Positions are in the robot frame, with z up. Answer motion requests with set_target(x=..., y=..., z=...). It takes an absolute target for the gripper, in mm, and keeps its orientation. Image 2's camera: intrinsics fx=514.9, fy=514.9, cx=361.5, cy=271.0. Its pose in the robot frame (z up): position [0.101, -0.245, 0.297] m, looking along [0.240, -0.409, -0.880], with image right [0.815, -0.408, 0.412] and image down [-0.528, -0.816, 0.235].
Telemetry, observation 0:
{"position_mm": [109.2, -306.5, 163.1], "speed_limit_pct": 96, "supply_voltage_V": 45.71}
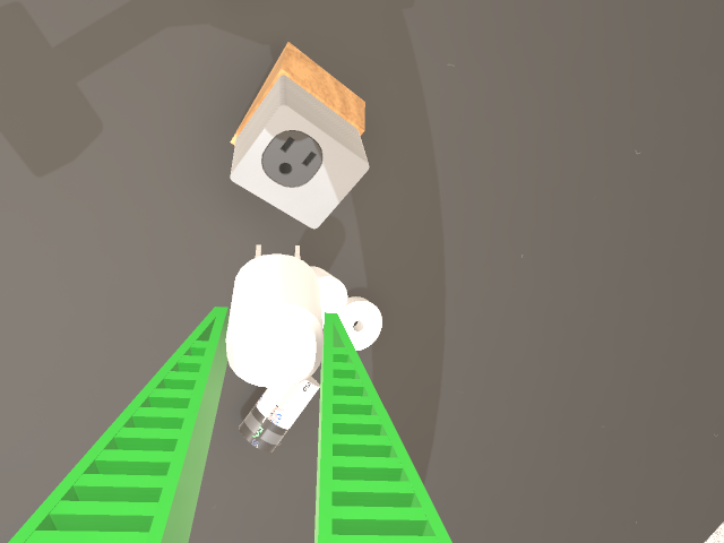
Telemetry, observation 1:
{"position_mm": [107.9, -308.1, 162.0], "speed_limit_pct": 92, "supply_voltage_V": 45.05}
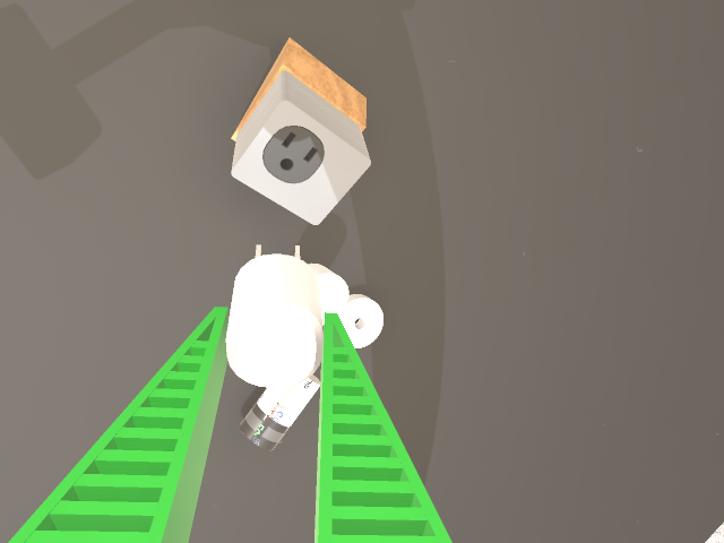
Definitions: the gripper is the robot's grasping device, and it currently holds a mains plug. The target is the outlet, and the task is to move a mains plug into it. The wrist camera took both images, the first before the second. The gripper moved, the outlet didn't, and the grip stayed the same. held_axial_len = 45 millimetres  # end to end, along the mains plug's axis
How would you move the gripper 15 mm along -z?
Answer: set_target(x=107.9, y=-308.1, z=147.0)
